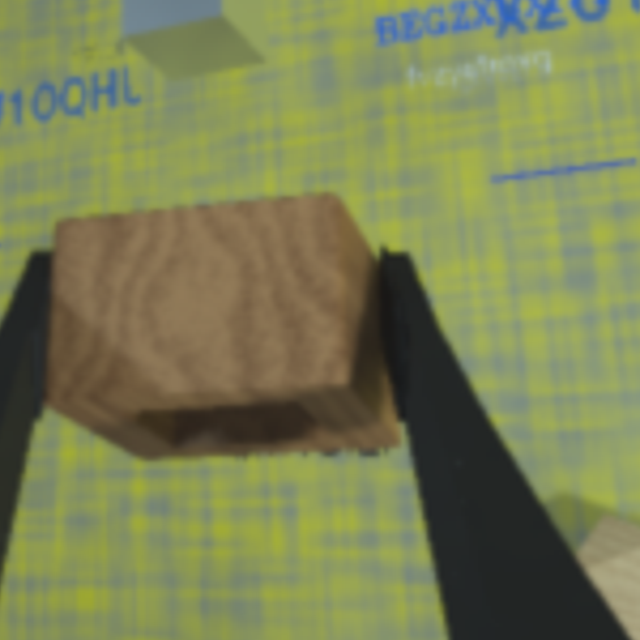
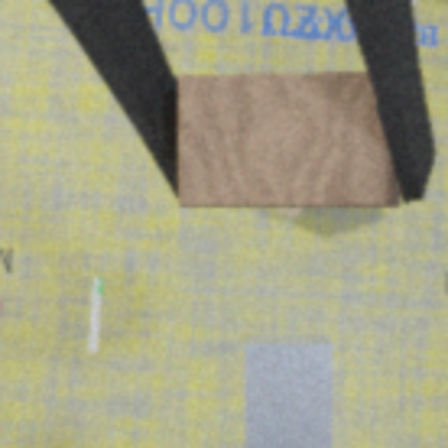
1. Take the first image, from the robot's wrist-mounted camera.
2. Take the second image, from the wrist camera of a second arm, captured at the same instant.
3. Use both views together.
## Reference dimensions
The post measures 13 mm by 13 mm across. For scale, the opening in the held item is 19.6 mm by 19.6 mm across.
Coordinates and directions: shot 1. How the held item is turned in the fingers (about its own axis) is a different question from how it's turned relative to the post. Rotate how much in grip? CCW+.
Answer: -16.5°
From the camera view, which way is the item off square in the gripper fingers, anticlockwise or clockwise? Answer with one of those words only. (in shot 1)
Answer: anticlockwise
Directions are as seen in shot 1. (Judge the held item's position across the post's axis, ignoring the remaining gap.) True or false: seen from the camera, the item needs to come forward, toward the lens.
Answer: True
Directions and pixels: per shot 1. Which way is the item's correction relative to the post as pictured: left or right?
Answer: Left
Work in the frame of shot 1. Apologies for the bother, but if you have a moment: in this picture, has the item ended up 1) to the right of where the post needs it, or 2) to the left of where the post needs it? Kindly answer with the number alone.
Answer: 1
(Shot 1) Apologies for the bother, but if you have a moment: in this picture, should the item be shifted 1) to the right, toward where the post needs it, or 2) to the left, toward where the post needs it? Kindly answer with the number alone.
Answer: 2
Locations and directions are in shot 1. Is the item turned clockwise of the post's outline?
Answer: Yes.
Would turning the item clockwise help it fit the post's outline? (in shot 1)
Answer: No.
